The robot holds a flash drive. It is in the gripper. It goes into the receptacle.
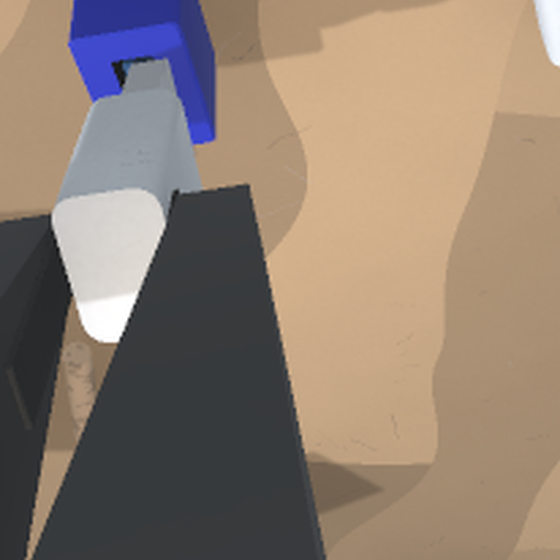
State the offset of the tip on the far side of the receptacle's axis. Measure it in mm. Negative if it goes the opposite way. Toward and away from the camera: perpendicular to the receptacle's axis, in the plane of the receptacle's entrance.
-0.4

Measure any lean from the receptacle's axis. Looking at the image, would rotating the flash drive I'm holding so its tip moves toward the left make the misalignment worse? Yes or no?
No

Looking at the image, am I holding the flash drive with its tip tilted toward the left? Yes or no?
No

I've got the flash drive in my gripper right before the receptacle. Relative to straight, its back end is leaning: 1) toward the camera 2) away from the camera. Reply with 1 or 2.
1

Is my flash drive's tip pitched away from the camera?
Yes.

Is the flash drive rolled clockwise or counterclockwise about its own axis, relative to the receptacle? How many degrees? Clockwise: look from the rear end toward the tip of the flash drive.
0°

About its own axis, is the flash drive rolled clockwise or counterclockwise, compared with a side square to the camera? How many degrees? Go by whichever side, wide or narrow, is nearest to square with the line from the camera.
counterclockwise, 25°

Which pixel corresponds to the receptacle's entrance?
[145, 95]

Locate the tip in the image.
[160, 106]

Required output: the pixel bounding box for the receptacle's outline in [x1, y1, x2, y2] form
[110, 54, 178, 133]

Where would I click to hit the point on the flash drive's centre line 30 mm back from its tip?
[125, 251]

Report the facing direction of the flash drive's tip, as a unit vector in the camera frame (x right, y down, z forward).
[0.00, -0.39, 0.92]

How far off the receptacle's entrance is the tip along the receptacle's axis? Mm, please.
2.1 mm

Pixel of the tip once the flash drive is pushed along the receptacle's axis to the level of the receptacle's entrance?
[160, 93]
